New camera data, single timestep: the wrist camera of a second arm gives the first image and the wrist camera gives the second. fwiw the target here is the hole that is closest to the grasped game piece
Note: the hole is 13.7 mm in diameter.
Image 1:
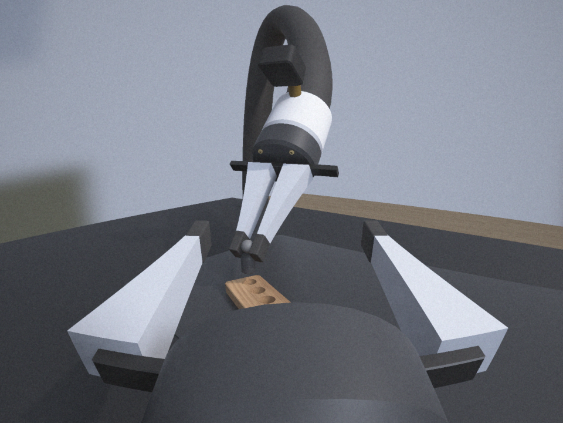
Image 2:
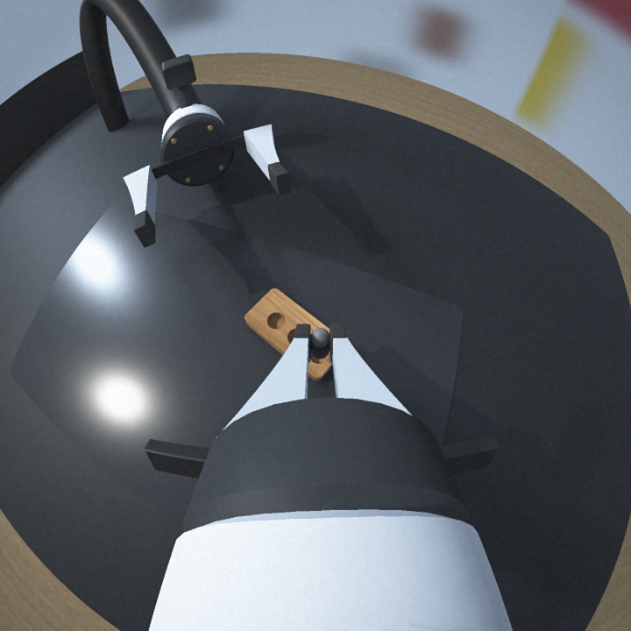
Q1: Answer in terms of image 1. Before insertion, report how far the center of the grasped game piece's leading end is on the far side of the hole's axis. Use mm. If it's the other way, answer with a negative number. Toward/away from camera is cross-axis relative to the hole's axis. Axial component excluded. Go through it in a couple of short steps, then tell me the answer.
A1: Image 1: leading end at [248, 271], hole at [249, 281]
Image 2: leading end at [319, 350], hole at [318, 354]
Let g be the gap along the axis, d the offset away from image 1's camera, and s the offset to the right in image 1
s ≈ 0.2 mm
In image 1 it looks 9.7 mm out along the axis: 0.91 g + 0.41 d = 9.7
In image 2 it looks 3.0 mm out along the axis: 0.3 g - 0.66 d - 0.68 s = 3.0
Solving: g = 10.6 mm, d = 0.1 mm
Answer: 0.1
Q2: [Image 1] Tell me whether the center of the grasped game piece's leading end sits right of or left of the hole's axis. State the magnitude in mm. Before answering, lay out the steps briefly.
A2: Leading end at [248, 271], hole at [249, 281]
Gap along the axis ≈ 10.6 mm
Pushed straight in, it lands at [249, 281]
Its miss has a component of 0.2 px right
Scale that way ≈ 1.09 px/mm
Offset = 0.2 / 1.09 = 0.2 mm
Answer: Right, 0.2 mm
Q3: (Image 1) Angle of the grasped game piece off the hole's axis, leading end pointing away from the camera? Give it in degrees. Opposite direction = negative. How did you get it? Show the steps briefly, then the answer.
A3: If it were straight, the grasped game piece would be seen about 68° from end-on
It's seen about 66° from end-on
Its rear end leans 68 - 66 = 2° toward the camera, so its leading end points away from the camera
Answer: 2
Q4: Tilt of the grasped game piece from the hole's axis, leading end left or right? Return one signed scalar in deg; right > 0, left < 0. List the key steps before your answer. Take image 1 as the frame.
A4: Leading end at [248, 271]
20 mm back along its center line: [247, 250]
If it were straight, that would be at [246, 250]
The difference has a component of 1.2 px right
At about 1.13 px/mm, that's 1.2 / 1.13 = 1.1 mm
Its rear end leans asin(1.1 / 20) = 3° that way, so its leading end points left
Answer: -3
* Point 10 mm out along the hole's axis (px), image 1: [248, 271]
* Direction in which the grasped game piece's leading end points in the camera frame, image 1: [-0.01, 0.97, 0.23]
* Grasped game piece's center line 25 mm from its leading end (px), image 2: [320, 336]
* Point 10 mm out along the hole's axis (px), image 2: [319, 350]
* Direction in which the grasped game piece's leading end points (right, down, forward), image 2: [0.00, 0.42, 0.91]
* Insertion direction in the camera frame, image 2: [-0.06, 0.42, 0.90]
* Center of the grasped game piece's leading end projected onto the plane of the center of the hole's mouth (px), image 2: [318, 354]
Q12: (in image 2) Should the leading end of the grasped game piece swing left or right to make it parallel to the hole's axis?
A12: Left
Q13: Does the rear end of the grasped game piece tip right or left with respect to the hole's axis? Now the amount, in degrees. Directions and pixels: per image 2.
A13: Left, 4°
